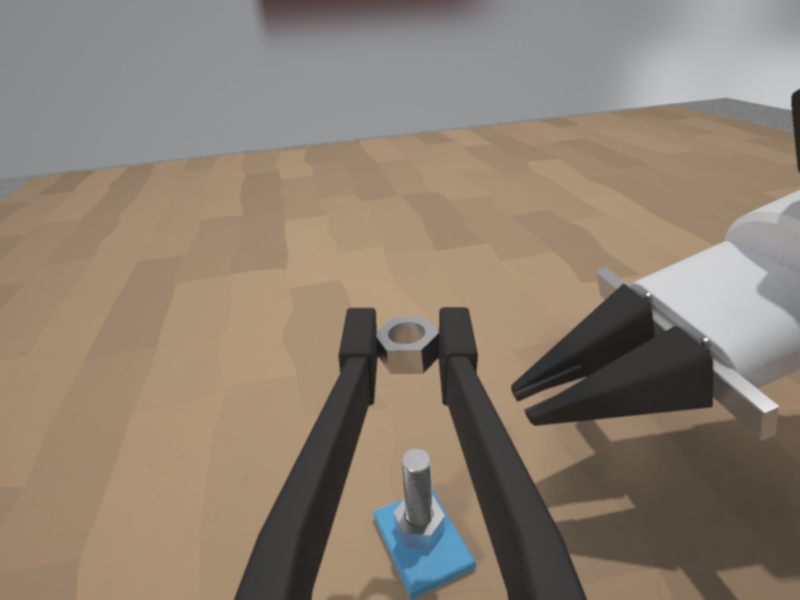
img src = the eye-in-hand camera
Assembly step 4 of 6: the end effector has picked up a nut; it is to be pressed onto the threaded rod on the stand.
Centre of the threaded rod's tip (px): (416, 459)
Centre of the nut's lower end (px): (409, 356)
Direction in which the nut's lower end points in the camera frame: [0.11, 0.86, 0.50]
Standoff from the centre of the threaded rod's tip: 51.2 mm
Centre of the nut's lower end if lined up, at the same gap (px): (410, 357)
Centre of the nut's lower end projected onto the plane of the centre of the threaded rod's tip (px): (414, 458)
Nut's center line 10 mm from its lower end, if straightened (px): (408, 333)

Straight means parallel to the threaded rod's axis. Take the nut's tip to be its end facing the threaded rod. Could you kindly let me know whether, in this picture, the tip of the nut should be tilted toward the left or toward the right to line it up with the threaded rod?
The tip should be tilted toward the left.

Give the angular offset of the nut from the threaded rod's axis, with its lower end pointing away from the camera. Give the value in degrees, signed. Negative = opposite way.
-0.2

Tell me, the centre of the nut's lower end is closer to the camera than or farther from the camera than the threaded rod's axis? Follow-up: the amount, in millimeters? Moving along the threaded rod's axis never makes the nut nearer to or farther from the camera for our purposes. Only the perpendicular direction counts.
0.6 mm farther

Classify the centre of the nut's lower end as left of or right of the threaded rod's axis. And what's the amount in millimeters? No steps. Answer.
0.6 mm left
